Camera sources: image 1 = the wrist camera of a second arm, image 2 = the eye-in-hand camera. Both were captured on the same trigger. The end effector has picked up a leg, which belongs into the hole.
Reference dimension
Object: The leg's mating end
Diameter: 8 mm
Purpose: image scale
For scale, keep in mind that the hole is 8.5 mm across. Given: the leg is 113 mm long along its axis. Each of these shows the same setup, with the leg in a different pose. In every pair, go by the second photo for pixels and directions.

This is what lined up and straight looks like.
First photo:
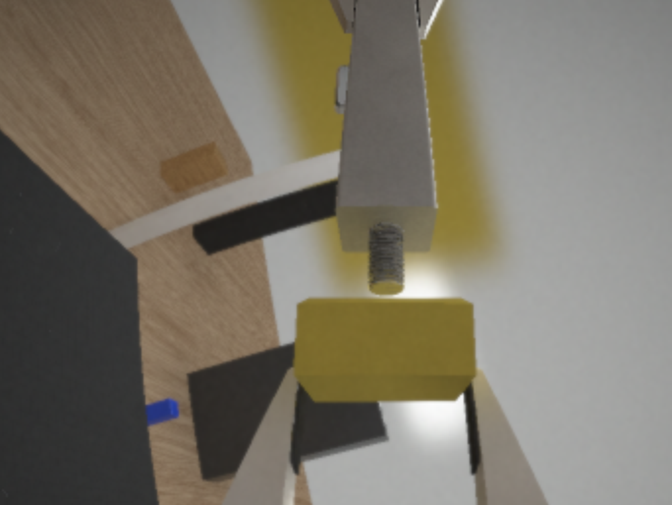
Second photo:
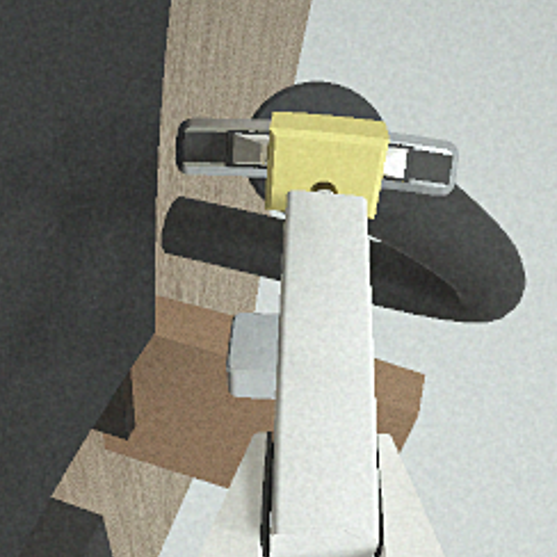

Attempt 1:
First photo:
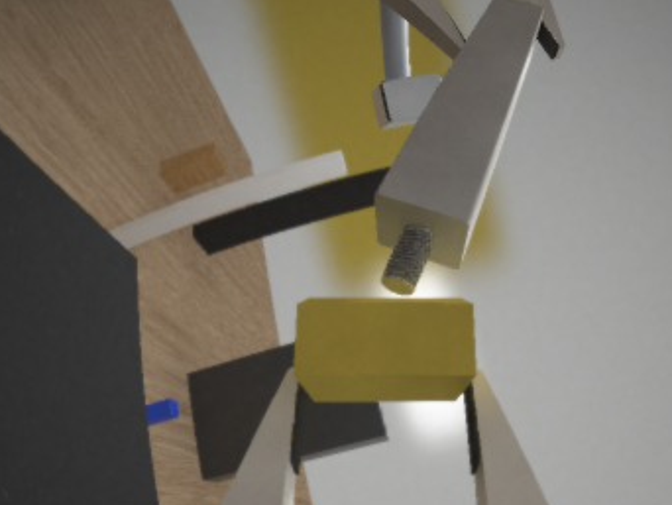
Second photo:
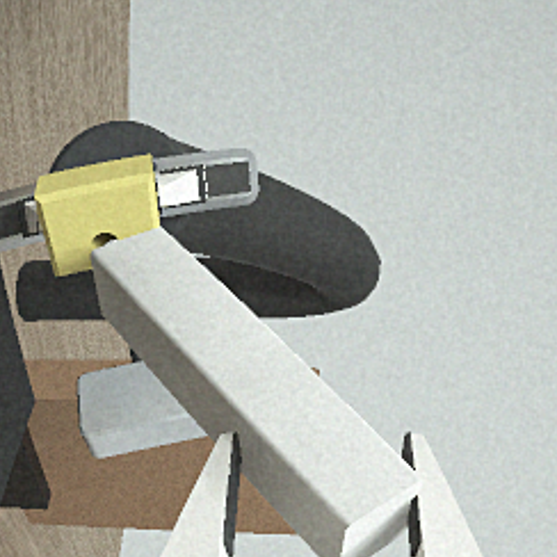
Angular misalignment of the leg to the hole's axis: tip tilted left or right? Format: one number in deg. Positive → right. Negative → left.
-21
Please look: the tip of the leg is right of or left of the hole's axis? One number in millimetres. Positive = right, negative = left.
2.2
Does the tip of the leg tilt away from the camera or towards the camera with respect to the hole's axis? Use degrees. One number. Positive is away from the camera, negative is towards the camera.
6
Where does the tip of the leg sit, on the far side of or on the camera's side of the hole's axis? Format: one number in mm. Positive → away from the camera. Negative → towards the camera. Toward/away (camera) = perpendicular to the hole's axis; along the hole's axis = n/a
-0.6

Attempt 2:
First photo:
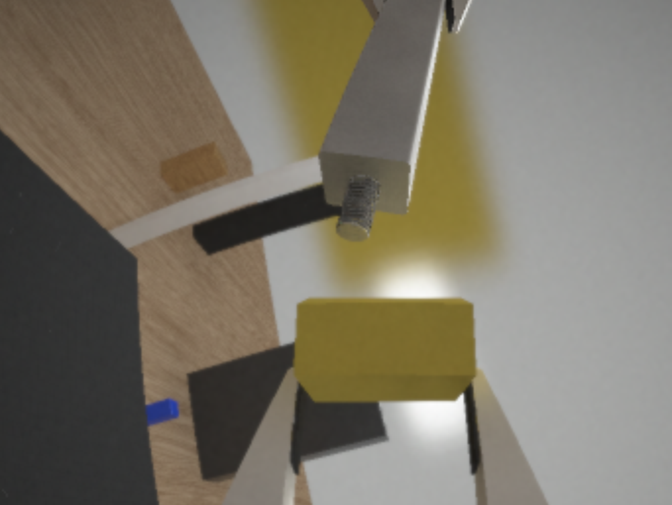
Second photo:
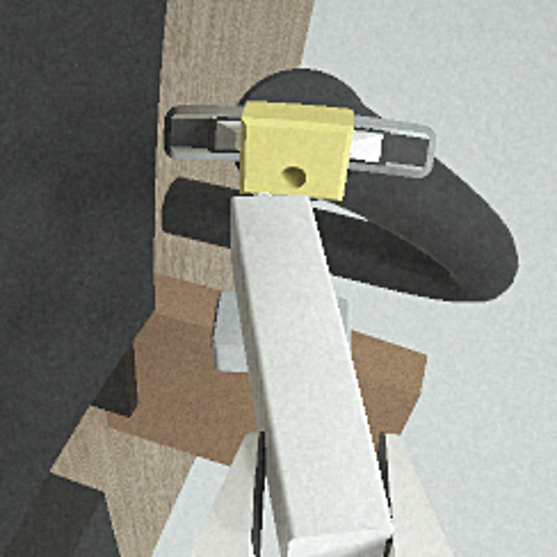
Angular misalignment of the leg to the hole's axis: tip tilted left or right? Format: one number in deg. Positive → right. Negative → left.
-10
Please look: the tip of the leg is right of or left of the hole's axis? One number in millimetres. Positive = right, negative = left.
-7.8
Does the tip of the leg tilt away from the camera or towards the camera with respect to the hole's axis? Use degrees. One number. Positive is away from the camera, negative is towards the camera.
4
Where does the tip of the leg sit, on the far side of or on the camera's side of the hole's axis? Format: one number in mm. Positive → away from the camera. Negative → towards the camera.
-0.5

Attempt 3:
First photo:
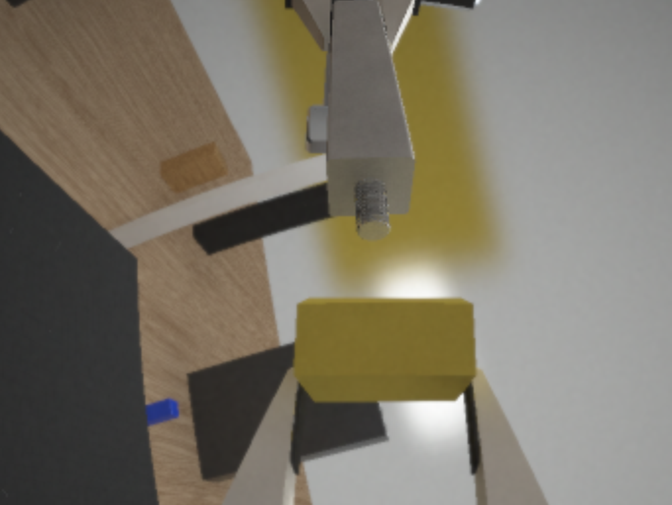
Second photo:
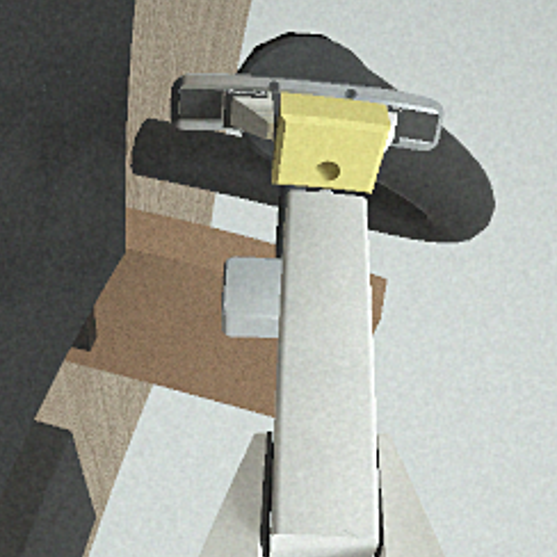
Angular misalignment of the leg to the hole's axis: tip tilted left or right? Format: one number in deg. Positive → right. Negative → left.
2
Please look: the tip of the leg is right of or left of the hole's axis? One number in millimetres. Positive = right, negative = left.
-1.9
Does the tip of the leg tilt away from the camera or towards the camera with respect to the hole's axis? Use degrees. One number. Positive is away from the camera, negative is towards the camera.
10
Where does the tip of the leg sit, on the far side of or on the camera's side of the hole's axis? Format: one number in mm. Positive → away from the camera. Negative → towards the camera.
-5.1
